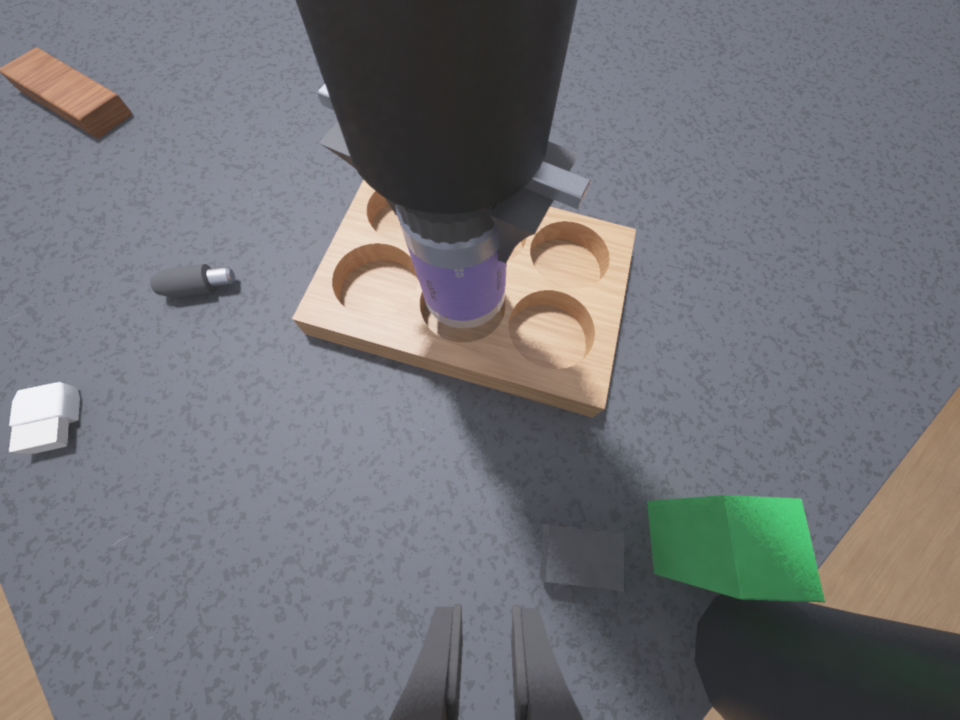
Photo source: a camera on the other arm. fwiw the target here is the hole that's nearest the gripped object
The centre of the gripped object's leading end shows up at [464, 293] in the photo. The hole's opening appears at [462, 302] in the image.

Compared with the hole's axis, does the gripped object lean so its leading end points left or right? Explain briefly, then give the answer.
Leading end at [464, 293]
50 mm back along its center line: [457, 241]
If it were straight, that would be at [467, 239]
The difference has a component of 9.3 px left
At about 2.08 px/mm, that's 9.3 / 2.08 = 4.5 mm
Its top leans asin(4.5 / 50) = 5° that way, so its leading end points right
So: Right

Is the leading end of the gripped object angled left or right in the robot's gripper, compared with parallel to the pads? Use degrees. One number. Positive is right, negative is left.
3

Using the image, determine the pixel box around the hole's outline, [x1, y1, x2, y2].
[419, 266, 505, 342]

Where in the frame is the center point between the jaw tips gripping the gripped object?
[454, 231]

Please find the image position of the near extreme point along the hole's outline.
[461, 342]

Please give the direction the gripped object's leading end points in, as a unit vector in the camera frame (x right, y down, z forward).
[0.03, 0.34, 0.94]

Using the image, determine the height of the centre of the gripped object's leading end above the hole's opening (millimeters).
8.2

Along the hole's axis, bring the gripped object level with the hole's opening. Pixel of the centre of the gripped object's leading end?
[464, 299]
